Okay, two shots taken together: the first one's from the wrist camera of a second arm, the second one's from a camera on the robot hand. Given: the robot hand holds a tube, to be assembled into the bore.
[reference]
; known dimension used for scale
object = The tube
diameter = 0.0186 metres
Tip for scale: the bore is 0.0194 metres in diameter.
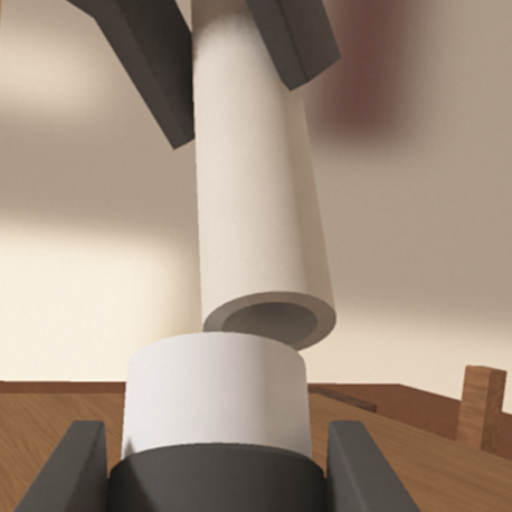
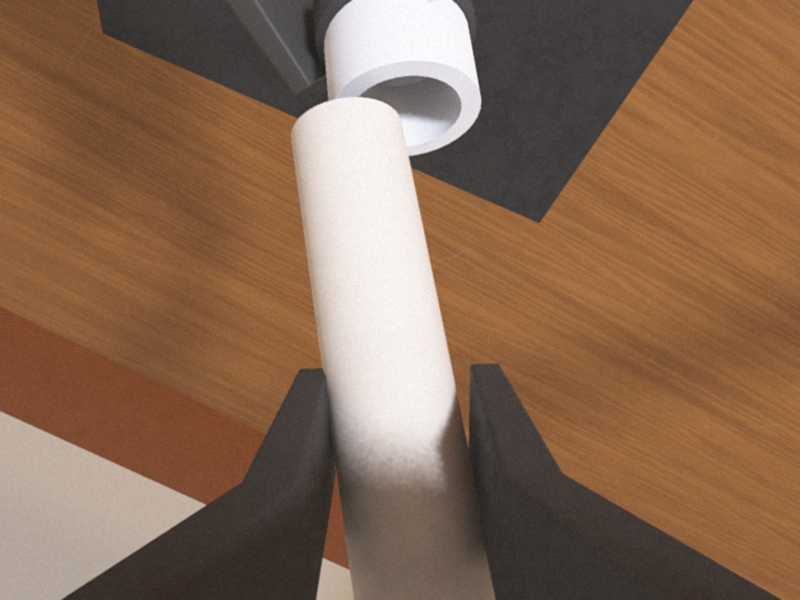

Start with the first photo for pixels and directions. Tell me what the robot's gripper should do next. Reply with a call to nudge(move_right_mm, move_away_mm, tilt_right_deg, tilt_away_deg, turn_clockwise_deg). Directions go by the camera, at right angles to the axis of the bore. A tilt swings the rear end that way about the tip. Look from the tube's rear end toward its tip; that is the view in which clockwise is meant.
nudge(-7.6, 7.0, 3, -3, 0)
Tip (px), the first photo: (269, 327)
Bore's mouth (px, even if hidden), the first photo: (216, 370)
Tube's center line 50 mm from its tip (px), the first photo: (245, 82)
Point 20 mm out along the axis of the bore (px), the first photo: (216, 255)
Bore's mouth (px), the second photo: (405, 114)
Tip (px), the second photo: (347, 133)
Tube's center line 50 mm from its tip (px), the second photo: (398, 434)
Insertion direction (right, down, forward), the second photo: [-0.11, -0.94, 0.31]
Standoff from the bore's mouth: 4 mm
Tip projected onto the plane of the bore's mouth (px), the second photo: (345, 116)
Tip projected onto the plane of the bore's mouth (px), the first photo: (270, 350)
